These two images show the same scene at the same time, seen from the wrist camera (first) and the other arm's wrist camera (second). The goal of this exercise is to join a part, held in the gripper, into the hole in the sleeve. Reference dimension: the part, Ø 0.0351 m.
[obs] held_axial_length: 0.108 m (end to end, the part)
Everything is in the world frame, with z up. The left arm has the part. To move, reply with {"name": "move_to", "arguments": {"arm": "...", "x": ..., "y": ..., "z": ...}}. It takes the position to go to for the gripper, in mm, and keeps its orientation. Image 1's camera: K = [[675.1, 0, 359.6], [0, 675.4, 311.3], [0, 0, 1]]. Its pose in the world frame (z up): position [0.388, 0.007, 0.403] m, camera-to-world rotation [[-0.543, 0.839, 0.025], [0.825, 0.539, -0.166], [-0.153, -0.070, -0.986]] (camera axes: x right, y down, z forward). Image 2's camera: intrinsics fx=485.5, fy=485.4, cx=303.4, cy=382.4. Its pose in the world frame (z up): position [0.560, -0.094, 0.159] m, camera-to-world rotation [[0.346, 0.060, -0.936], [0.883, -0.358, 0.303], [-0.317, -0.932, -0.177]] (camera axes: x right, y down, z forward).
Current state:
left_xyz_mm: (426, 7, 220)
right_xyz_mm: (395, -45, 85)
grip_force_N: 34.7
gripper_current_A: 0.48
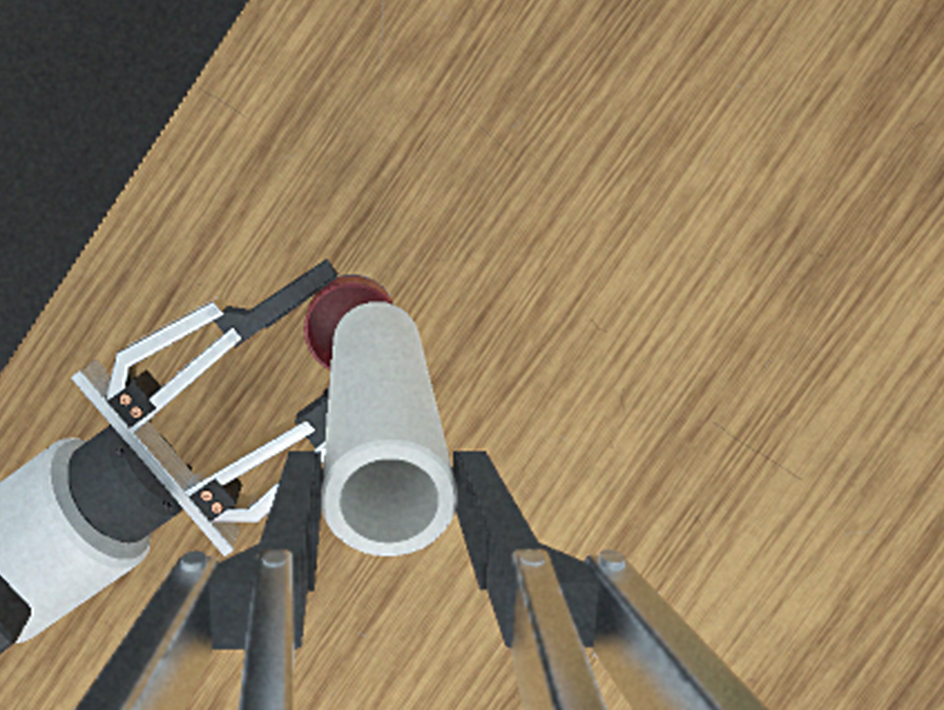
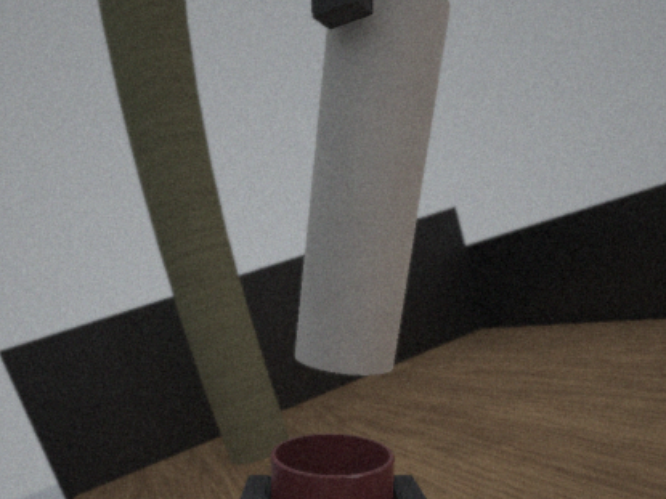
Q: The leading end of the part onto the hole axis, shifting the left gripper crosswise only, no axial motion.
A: {"name": "move_to", "arguments": {"arm": "left", "x": 433, "y": 0, "z": 221}}
